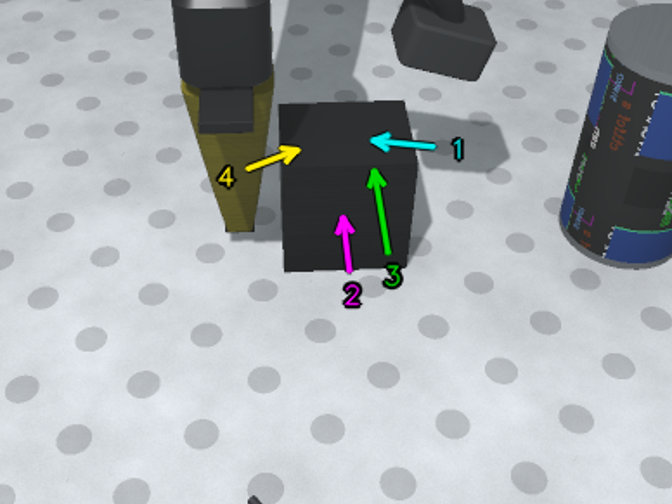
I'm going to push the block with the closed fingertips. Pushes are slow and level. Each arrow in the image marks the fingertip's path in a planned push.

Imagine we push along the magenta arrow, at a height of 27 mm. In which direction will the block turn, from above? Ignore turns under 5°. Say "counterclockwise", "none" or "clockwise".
none

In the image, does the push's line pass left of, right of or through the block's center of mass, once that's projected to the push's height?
Through it

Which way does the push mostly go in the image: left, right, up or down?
up

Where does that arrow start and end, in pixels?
From (349, 270) to (343, 218)
